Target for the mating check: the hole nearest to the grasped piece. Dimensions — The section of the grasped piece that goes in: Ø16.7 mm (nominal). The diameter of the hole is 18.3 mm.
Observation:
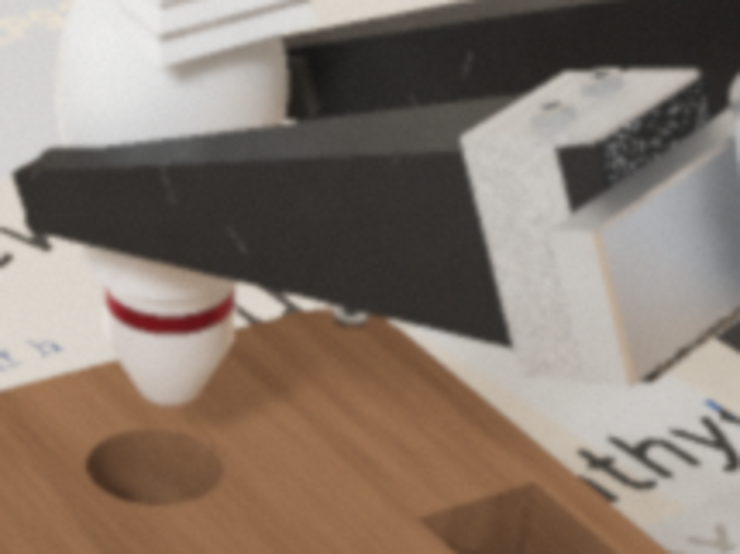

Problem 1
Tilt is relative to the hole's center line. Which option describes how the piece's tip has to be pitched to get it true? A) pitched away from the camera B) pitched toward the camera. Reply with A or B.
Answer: B

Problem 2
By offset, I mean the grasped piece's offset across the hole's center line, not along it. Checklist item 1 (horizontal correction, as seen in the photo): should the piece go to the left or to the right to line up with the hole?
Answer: Left

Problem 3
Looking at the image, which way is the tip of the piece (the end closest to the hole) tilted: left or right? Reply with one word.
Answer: right
